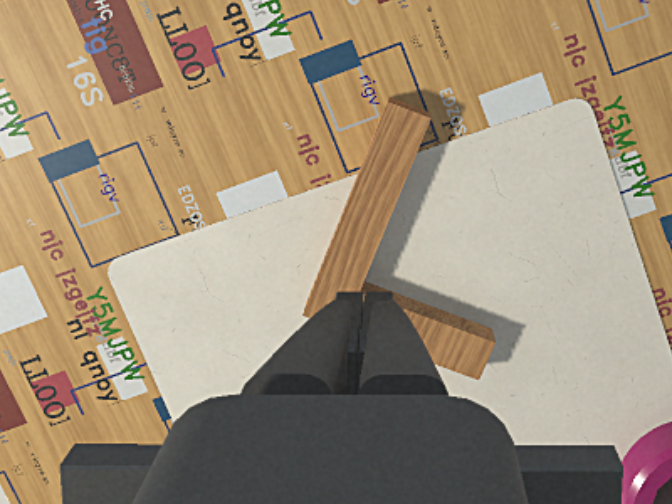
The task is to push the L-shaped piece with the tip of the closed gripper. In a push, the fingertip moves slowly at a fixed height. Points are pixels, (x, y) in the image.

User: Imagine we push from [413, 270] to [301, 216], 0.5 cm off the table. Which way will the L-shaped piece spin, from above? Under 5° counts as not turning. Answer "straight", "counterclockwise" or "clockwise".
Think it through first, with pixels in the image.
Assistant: In the image, it goes mostly left.
The center of mass is at [387, 259].
The push's line passes through the center of mass.
Pushing left, through the center of mass, slides it with almost no turn.
Answer: straight
